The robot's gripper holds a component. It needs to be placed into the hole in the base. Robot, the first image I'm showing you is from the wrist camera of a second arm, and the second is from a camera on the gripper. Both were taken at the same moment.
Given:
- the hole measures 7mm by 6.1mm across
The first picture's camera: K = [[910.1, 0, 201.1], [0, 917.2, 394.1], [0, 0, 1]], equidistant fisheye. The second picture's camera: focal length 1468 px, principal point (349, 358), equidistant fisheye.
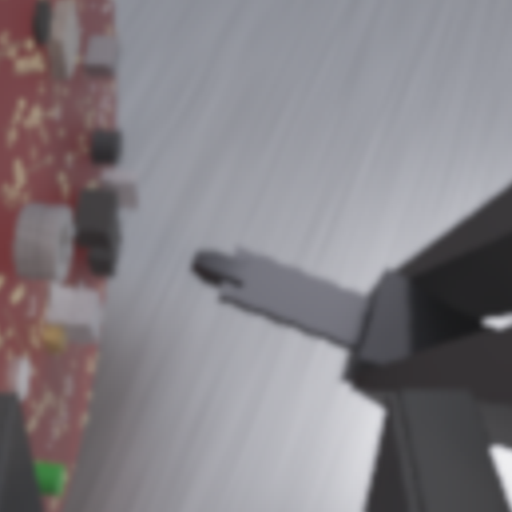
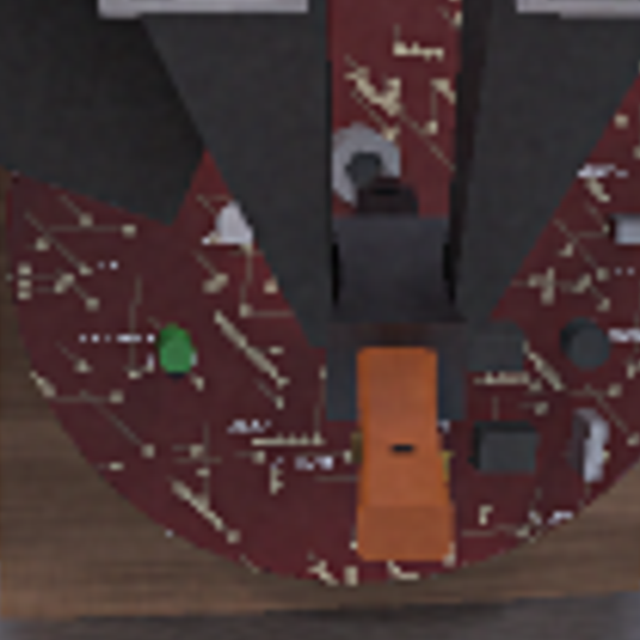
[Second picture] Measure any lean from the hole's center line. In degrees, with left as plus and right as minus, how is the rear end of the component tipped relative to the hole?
+13°

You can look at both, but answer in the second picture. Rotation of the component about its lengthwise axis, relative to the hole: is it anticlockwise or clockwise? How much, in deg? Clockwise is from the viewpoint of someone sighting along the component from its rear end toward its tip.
Can't tell exactly from this view: probably between 26° clockwise and 14° anticlockwise. A closer look or another angle would help.

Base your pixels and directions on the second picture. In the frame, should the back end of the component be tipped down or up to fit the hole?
up

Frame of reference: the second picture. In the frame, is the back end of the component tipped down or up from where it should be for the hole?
down

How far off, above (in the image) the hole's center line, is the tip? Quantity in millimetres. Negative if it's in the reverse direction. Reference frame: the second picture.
3
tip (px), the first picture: (192, 260)
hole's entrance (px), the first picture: (64, 244)
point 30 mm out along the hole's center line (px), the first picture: (253, 261)
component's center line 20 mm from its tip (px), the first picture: (316, 307)
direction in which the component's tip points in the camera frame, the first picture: [-0.94, -0.35, 0.00]
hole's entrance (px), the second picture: (365, 169)
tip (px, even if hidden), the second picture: (384, 183)
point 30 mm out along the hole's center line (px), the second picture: (414, 216)
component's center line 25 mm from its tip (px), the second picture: (388, 251)
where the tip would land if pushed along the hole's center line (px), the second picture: (352, 153)
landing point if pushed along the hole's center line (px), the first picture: (58, 248)
